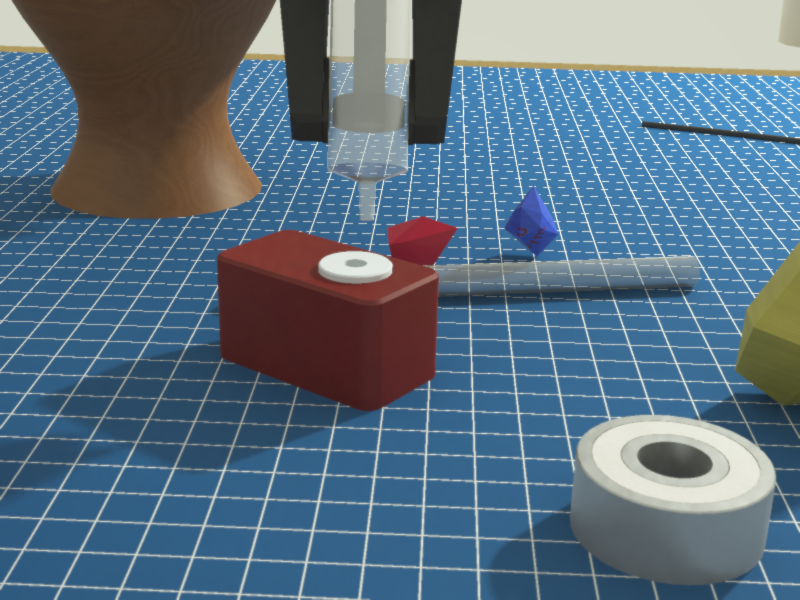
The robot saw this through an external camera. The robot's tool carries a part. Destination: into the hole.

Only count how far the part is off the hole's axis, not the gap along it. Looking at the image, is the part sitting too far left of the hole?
No
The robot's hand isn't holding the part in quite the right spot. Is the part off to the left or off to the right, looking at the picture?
It's off to the right.
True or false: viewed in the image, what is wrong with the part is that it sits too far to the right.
True
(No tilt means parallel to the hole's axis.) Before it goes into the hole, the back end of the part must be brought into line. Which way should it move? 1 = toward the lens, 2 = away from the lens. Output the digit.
1
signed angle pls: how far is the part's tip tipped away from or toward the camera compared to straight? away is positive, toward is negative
-26°
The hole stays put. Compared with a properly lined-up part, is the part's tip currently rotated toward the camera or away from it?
The tip is rotated 26° toward the camera.
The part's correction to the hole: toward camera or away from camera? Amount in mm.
Toward camera, 1.8 mm.
